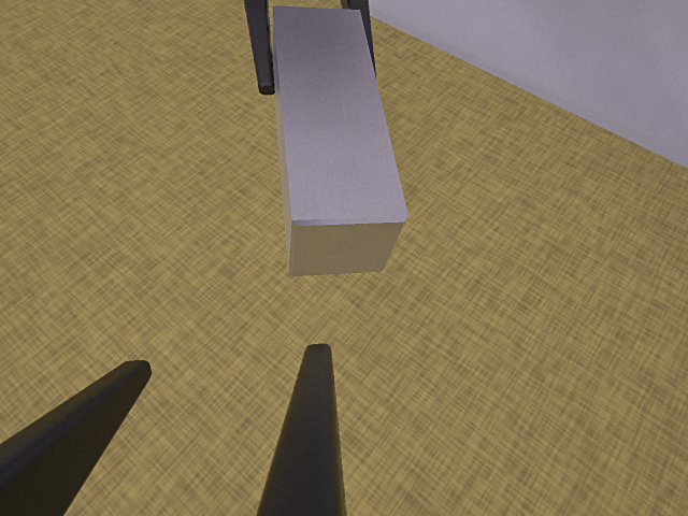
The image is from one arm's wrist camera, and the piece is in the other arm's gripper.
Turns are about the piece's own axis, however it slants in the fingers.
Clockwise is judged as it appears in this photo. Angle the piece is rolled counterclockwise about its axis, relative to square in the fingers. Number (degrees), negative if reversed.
-7.0
